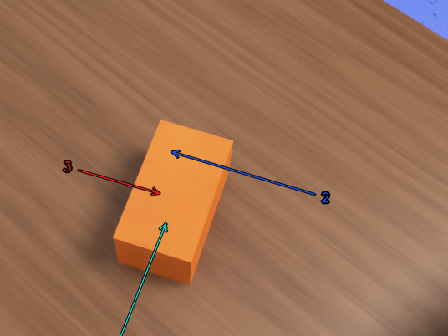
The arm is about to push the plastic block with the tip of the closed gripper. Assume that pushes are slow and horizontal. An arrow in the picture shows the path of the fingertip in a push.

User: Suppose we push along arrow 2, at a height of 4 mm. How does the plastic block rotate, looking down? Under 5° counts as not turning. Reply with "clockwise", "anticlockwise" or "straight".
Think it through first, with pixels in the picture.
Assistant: The push goes from [314, 194] to [172, 152].
In the picture, it goes mostly left.
The center of mass is at [175, 202]. Projected to the push's height, it's at [175, 211].
The push's line passes above the center of mass.
Pushing left, above the center of mass, turns it counterclockwise.
Answer: anticlockwise
